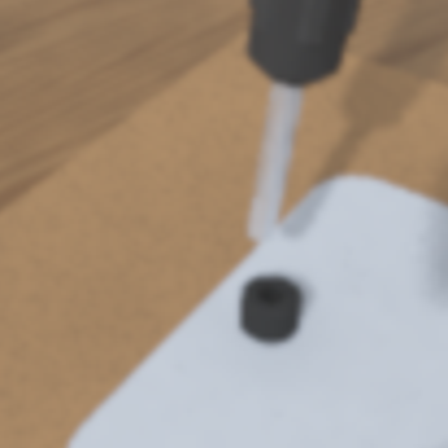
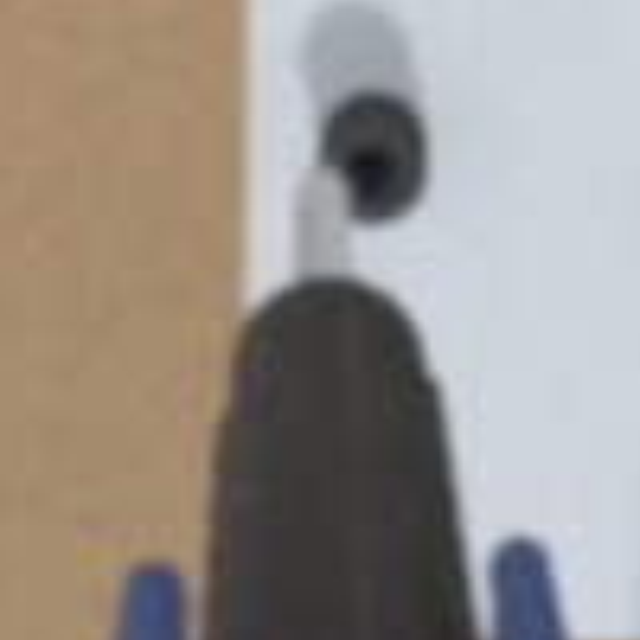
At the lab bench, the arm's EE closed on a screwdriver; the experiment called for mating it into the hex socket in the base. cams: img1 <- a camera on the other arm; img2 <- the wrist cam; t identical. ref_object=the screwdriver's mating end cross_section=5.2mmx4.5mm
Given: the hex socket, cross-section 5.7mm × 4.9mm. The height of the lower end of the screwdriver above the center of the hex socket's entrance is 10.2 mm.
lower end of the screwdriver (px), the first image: (260, 234)
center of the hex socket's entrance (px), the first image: (272, 293)
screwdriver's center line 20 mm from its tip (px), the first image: (277, 143)
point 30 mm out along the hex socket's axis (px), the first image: (287, 156)
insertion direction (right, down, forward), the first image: [-0.03, 0.81, 0.59]
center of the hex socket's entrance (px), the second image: (371, 171)
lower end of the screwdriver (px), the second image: (320, 191)
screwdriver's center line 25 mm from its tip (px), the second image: (325, 305)
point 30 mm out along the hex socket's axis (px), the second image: (362, 304)
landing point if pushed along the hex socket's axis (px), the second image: (326, 151)
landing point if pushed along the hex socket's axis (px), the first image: (256, 277)

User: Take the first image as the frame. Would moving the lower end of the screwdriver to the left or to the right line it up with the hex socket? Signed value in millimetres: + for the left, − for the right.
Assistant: -3.3

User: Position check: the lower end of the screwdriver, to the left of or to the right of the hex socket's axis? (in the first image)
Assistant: left

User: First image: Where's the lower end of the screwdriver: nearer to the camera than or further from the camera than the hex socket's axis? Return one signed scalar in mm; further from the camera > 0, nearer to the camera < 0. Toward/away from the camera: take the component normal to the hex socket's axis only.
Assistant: 3.8

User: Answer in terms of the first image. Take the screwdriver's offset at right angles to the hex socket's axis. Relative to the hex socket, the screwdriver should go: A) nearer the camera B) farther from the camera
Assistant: A

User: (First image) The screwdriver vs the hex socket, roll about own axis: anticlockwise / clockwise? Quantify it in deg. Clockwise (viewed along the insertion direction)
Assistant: Unclear from this view: probably between 18.0 degrees clockwise and 12.0 degrees anticlockwise. A closer look or another angle would help.

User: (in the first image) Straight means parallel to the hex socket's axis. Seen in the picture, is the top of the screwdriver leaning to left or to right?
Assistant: right

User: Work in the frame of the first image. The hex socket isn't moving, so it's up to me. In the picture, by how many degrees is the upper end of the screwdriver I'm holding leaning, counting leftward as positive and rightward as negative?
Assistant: -3.8°

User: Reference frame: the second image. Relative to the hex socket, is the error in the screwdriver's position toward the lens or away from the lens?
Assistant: Toward the lens

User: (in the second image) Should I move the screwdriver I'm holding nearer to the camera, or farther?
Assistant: I should move it farther.

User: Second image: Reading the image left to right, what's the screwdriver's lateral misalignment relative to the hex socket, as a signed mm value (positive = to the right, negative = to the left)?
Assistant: -4.8 mm

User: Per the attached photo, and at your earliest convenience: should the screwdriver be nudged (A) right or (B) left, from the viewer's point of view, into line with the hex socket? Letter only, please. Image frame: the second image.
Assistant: A
